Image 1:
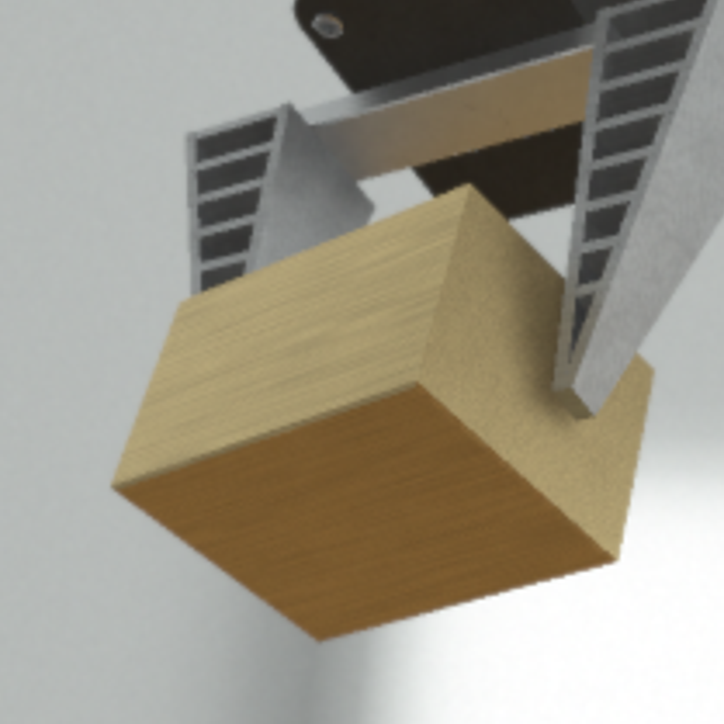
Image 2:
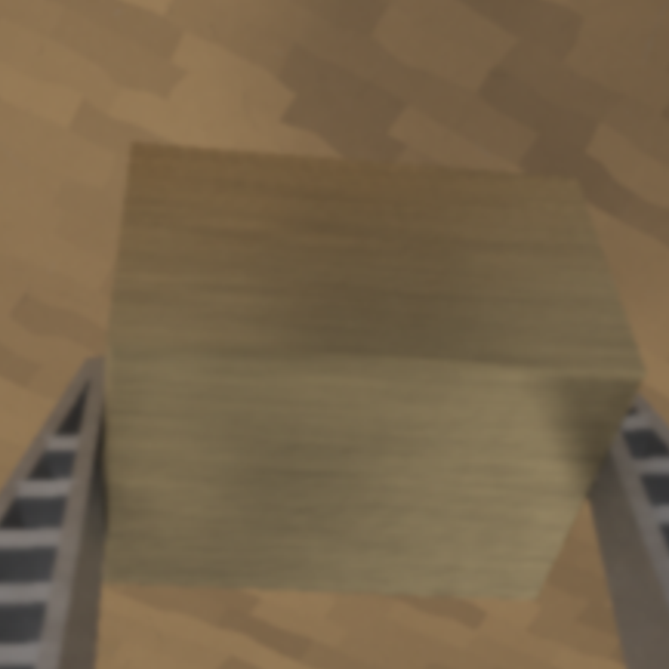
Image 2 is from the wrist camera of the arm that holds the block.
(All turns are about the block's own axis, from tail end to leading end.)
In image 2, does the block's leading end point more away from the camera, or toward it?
Away
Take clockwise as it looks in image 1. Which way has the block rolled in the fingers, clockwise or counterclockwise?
Counterclockwise
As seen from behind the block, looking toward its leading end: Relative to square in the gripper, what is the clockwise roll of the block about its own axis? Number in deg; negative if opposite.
8
